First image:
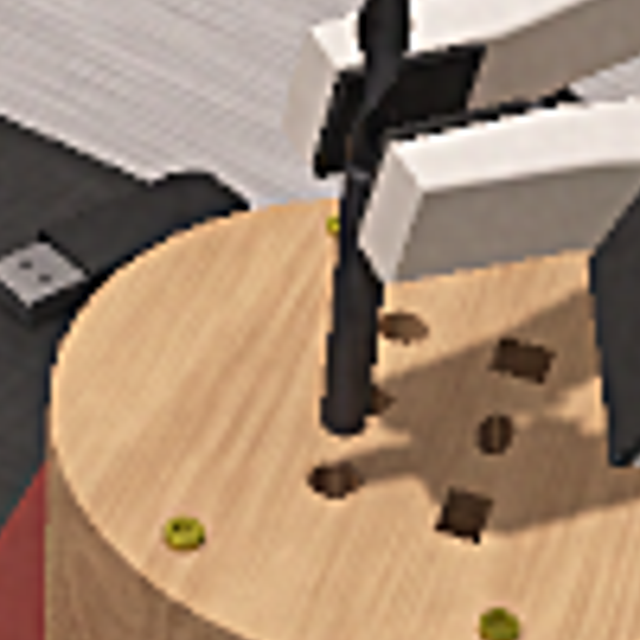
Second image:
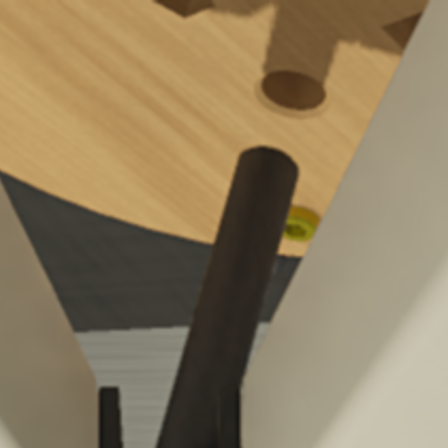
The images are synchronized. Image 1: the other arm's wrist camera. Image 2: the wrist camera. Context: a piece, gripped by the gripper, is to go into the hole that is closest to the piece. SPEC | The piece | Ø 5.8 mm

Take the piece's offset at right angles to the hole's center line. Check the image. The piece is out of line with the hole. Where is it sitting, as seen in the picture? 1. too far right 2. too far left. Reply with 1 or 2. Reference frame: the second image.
2
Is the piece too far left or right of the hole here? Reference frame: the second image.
left
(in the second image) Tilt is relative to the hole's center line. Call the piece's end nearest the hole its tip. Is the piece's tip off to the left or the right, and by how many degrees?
The right, 2°
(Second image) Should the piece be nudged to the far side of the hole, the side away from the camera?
Yes
